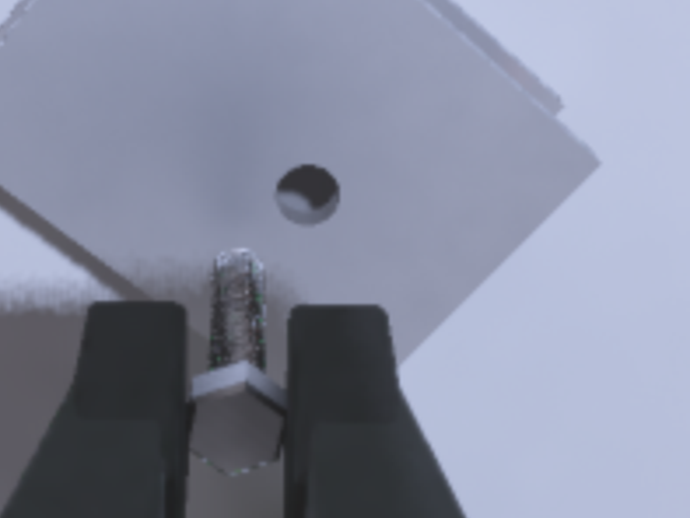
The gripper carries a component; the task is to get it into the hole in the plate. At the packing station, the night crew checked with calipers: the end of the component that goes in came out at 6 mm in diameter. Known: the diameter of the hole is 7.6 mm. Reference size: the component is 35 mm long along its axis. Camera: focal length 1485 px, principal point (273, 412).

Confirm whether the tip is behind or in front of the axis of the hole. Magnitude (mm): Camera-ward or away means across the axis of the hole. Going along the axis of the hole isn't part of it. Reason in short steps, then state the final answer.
Tip at (238, 270), hole at (307, 195)
Gap along the axis ≈ 7.7 mm
Pushed straight in, it lands at (238, 243)
Its miss has a component of 43.4 px away from the viewer
Scale that way ≈ 7.94 px/mm
Offset = 43.4 / 7.94 = 5.5 mm
Answer: 5.5 mm behind
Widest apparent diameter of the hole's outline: 65 px
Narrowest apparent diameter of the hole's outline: 61 px
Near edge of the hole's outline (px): (306, 164)
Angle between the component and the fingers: 0°
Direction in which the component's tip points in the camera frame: [-0.01, -0.52, 0.86]
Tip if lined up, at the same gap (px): (310, 220)
